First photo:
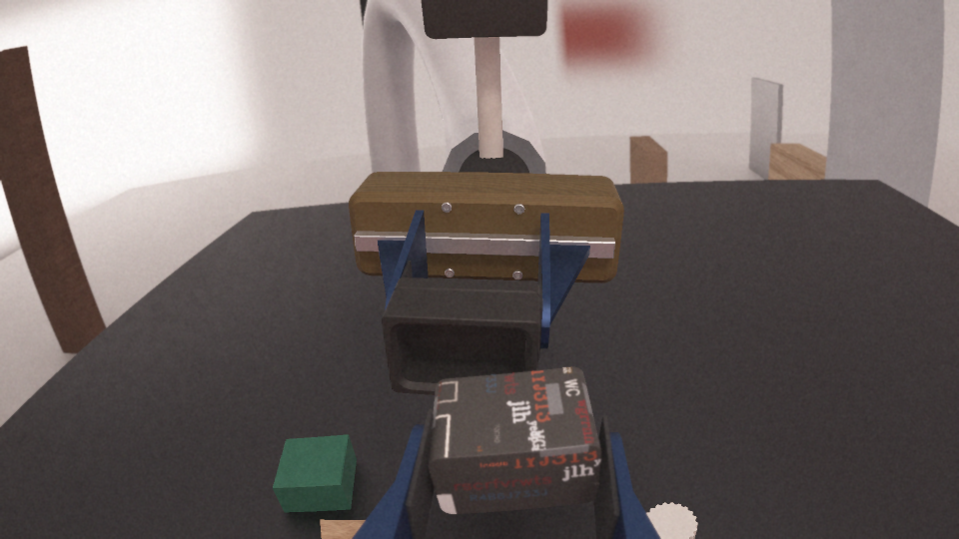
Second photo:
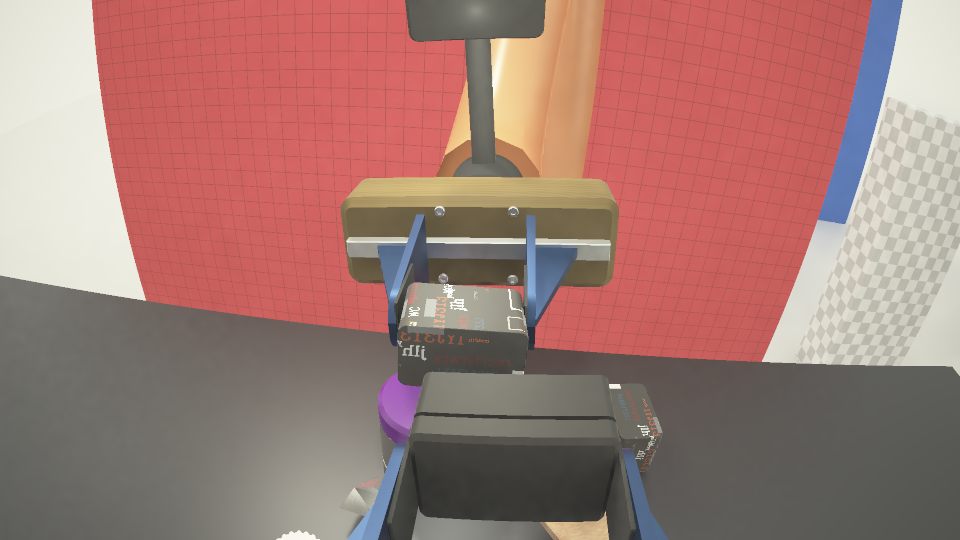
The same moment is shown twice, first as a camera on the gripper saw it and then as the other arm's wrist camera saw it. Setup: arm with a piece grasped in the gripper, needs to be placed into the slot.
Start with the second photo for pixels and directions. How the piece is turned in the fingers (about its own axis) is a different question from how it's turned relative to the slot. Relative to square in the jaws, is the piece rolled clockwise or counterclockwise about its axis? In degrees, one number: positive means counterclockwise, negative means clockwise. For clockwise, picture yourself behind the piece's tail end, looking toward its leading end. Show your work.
Across its leading end, its midline runs from x=397, y=356 to x=525, y=364
Square in the fingers, that would run from x=397, y=361 to x=525, y=359
So it's rolled about 6° counterclockwise
Answer: 6

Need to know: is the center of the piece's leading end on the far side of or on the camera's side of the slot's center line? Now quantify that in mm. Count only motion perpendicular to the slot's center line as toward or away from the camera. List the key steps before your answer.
The second photo: leading end at x=461, y=360, slot at x=515, y=418
The first photo: leading end at x=512, y=404, slot at x=460, y=360
Let g be the gap along the axis, d the offset away from the second photo's camera, and s the offset to the right in the second photo
s ≈ -18.1 mm
In the second photo it looks 18.3 mm out along the axis: 0.68 g - 0.73 d - 0.06 s = 18.3
In the first photo it looks 10.0 mm out along the axis: 0.63 g + 0.75 d + 0.2 s = 10.0
Solving: g = 23.6 mm, d = -1.6 mm
Answer: 1.6 mm to the camera's side

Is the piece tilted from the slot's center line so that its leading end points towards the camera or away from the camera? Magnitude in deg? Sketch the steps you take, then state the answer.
Leading end at x=461, y=360
20 mm back along its center line: x=462, y=327
If it were straight, that would be at x=467, y=327
The difference has a component of 0.7 px away from the camera
At about 2.33 px/mm, that's 0.7 / 2.33 = 0.3 mm
Its tail end leans asin(0.3 / 20) = 1° that way, so its leading end points towards the camera
Answer: 1 degree towards

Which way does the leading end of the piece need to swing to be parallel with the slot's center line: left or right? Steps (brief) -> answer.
Leading end at x=461, y=360
20 mm back along its center line: x=462, y=327
If it were straight, that would be at x=467, y=327
The difference has a component of 4.6 px left
At about 2.79 px/mm, that's 4.6 / 2.79 = 1.6 mm
Its tail end leans asin(1.6 / 20) = 5° that way, so its leading end points right
Answer: Left

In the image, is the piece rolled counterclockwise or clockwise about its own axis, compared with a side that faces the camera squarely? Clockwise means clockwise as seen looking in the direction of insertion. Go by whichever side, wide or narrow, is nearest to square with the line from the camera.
Counterclockwise

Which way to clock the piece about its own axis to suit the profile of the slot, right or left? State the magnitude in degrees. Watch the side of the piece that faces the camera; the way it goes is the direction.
6 degrees left

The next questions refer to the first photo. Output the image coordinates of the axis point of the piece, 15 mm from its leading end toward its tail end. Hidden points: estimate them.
x=514, y=442

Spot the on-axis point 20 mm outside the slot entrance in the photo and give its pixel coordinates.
x=453, y=401

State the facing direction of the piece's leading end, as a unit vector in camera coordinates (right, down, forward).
[0.00, -0.49, 0.87]

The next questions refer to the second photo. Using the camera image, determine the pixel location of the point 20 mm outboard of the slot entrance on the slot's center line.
x=516, y=376

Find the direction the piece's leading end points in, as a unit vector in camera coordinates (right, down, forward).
[0.01, 0.44, -0.90]

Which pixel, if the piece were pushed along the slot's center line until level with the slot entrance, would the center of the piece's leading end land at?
x=453, y=408

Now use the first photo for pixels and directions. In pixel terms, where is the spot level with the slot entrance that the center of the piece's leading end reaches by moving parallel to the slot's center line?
x=514, y=355

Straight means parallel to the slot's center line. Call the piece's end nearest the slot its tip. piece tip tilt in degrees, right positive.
-5

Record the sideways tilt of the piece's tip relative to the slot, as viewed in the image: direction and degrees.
Left, 5°

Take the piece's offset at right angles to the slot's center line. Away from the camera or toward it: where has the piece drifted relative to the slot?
Toward it

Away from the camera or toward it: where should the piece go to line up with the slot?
Away from it
